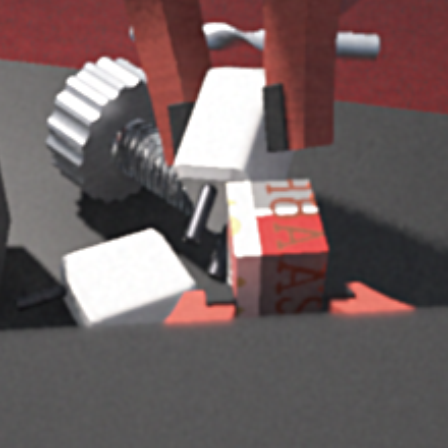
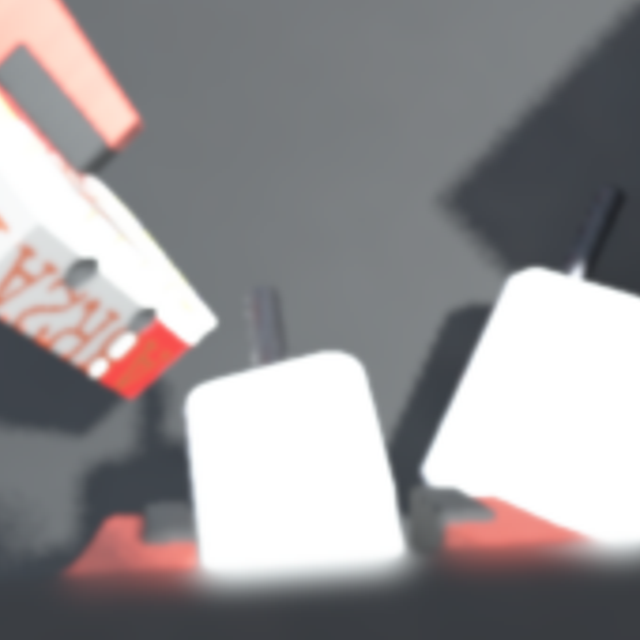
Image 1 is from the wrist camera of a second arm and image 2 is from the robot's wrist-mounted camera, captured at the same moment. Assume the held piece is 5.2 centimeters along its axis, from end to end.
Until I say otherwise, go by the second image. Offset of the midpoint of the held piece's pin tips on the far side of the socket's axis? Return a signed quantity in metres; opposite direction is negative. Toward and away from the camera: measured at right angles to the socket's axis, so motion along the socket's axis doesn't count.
0.0093
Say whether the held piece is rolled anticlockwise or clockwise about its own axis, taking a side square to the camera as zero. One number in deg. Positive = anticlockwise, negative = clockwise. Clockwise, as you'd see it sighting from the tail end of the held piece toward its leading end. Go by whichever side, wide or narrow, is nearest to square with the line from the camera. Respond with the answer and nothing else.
7.1
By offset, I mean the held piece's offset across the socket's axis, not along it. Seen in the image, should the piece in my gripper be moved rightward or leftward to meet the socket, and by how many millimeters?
Leftward, 12.9 mm
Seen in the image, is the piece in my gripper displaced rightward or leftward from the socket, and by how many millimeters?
Rightward, 12.9 mm
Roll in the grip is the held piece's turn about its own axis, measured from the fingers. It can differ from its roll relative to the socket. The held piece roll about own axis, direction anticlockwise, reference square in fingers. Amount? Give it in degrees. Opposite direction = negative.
15.0
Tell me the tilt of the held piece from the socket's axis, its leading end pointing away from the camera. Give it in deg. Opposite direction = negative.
24.0
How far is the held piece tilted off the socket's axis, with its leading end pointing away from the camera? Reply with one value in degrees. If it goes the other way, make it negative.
24.0
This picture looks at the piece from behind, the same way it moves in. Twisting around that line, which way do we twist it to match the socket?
Counterclockwise.
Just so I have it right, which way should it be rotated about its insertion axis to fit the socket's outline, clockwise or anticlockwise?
Anticlockwise
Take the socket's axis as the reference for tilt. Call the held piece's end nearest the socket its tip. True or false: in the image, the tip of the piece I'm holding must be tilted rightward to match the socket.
False
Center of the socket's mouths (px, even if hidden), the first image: [255, 267]
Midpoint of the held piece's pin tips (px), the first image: [203, 261]
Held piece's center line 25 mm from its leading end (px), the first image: [230, 181]
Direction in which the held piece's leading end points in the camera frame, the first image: [-0.29, 0.91, -0.29]
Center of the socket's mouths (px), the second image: [114, 297]
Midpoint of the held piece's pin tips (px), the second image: [278, 346]
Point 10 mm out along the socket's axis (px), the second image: [156, 351]
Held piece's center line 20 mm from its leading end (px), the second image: [295, 461]
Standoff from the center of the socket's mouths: 0.0162 m
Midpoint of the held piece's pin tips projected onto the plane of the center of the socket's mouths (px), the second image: [210, 262]
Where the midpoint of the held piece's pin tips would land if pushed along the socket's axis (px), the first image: [206, 302]
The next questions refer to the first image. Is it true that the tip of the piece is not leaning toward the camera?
Yes
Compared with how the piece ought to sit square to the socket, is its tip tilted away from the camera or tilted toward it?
Away from the camera
